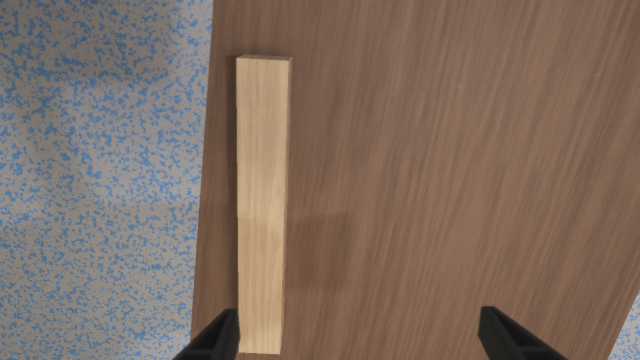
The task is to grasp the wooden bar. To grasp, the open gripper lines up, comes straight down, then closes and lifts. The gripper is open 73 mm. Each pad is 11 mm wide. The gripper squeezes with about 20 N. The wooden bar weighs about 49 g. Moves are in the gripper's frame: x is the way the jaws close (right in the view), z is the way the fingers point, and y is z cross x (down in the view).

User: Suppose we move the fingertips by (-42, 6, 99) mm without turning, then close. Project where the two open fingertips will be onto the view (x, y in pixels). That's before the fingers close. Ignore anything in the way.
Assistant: (193, 212) and (334, 211)

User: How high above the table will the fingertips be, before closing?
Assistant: 13 mm

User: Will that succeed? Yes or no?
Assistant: Yes

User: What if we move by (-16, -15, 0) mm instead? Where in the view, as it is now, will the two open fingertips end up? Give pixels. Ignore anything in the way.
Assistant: (182, 280) and (430, 278)

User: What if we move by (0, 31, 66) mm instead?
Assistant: (269, 288) and (425, 287)
